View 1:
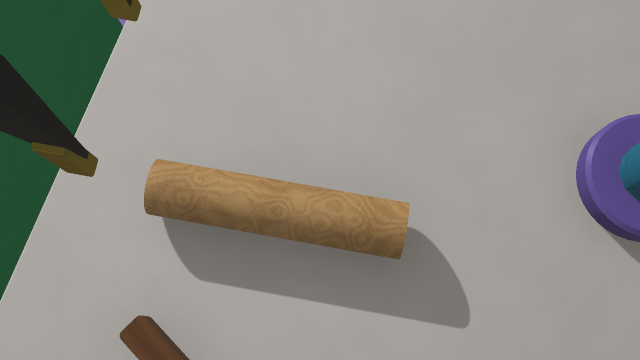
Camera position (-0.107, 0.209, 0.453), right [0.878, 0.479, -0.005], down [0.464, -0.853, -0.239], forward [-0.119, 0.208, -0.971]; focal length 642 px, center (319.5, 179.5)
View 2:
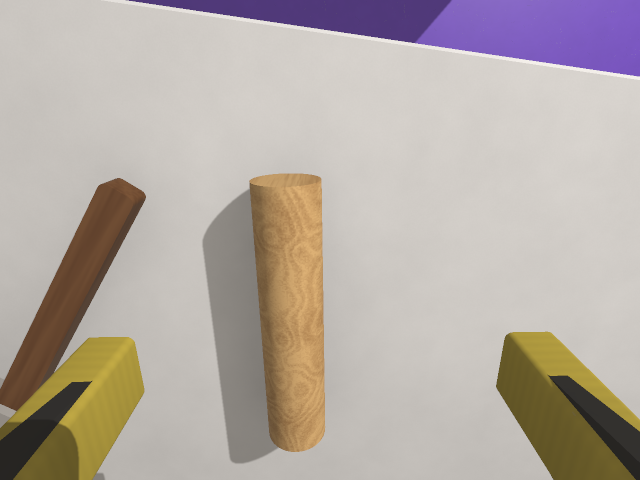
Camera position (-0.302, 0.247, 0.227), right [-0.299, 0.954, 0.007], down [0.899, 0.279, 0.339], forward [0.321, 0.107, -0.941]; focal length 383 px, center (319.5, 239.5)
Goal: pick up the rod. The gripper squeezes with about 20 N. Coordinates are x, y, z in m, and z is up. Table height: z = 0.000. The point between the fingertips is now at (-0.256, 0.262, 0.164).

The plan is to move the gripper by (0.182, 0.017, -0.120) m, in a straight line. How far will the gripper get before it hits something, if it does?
All the way

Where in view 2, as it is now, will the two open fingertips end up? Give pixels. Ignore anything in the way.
(205, 473) and (314, 472)

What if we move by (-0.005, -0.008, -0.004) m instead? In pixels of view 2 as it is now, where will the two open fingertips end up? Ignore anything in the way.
(111, 324) and (463, 320)

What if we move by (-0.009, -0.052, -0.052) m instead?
(49, 189) and (283, 186)

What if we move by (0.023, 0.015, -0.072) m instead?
(247, 303) and (425, 301)
